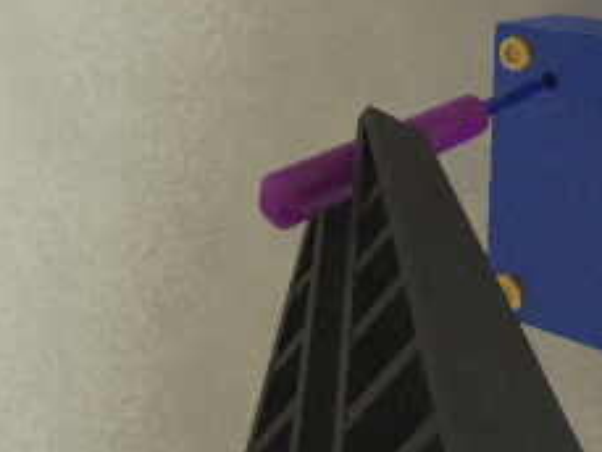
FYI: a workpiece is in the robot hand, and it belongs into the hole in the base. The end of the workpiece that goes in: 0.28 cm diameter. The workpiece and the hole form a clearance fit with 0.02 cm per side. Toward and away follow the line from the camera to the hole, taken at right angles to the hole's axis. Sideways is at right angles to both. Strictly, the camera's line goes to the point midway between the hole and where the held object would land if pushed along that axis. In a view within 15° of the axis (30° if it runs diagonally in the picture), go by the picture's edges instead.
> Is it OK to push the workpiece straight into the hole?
Not yet. Tilt the workpiece's back end 4° up in the image, pivoting on its tip. Then slide it straight in.
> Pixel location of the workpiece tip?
(543, 82)
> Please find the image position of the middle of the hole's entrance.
(548, 81)
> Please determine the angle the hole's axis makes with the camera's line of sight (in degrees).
26
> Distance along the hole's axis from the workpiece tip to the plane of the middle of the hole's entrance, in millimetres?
2 mm
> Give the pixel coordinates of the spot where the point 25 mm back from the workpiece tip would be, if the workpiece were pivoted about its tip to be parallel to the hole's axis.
(481, 100)
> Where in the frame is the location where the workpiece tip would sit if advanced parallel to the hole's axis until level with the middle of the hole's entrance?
(548, 81)
